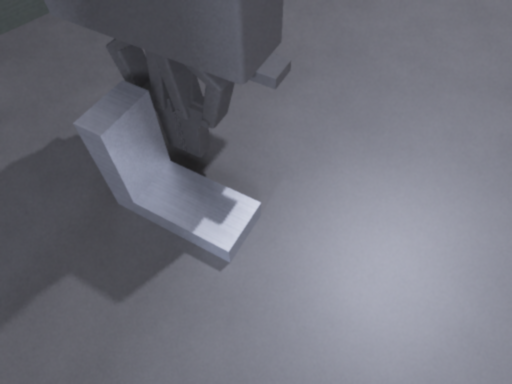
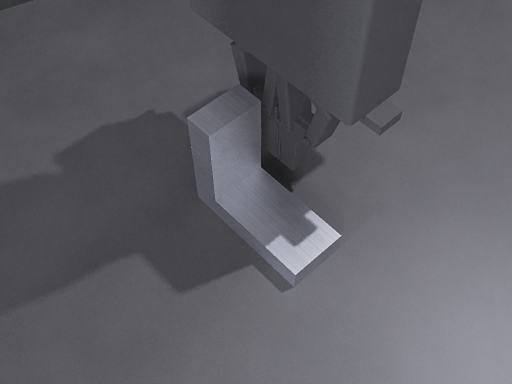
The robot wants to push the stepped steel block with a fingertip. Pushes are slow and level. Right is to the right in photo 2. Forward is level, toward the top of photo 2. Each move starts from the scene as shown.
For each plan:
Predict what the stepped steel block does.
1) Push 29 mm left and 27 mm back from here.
It slides, and turns counterclockwise by about 20° (seen from above).
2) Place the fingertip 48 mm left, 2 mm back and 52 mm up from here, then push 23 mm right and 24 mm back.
It slides along with almost no turn.
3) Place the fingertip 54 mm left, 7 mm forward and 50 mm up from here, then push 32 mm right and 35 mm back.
It slides along with almost no turn.
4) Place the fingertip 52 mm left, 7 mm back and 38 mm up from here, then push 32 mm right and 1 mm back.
It slides, and turns clockwise by about 20° (seen from above).
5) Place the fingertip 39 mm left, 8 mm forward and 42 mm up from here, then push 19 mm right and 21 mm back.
It slides, and turns clockwise by about 15° (seen from above).
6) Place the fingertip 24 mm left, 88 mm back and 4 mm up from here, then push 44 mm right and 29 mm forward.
It slides, and turns counterclockwise by about 35° (seen from above).
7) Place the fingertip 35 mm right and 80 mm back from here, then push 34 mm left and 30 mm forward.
It slides along with almost no turn.
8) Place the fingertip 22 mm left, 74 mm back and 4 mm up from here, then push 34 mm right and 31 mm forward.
It slides, and turns counterclockwise by about 50° (seen from above).
